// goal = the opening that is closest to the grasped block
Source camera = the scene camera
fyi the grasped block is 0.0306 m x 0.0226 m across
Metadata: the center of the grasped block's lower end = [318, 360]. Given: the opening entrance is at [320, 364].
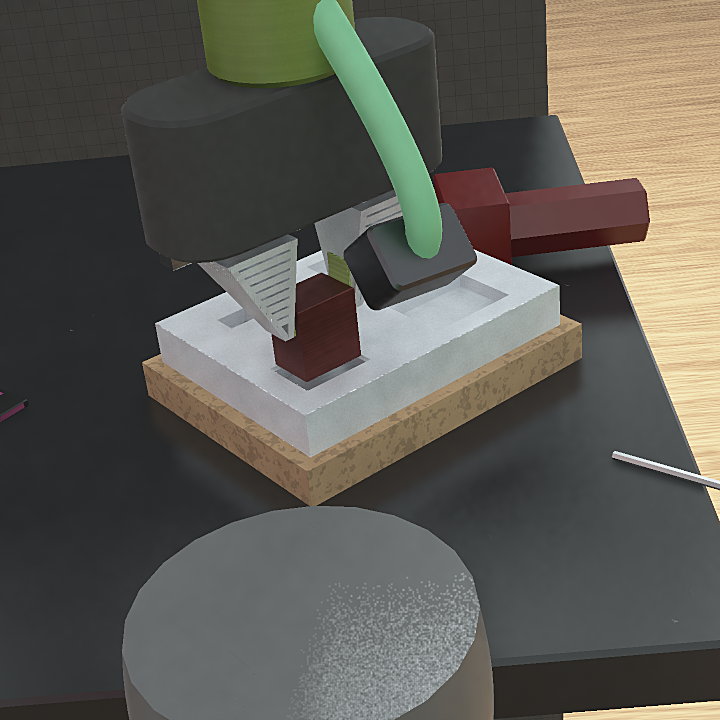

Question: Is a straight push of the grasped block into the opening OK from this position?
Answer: Yes. It's lined up and straight, so push it straight in.
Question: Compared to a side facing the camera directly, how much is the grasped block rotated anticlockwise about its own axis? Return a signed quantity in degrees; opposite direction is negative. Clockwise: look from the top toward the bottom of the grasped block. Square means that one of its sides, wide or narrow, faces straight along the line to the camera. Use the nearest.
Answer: 34
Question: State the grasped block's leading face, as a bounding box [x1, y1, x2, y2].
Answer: [277, 339, 360, 382]
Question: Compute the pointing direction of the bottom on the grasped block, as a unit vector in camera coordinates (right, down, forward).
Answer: [0.09, 0.86, 0.51]
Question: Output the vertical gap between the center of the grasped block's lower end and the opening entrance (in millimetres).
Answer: 2.2 mm
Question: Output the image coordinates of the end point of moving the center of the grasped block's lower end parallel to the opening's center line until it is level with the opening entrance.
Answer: [319, 364]
